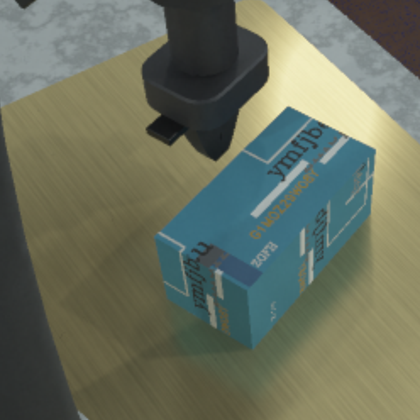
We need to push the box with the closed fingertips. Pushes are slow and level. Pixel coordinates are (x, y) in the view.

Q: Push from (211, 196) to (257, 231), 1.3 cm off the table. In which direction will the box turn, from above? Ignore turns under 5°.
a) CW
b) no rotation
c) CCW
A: b
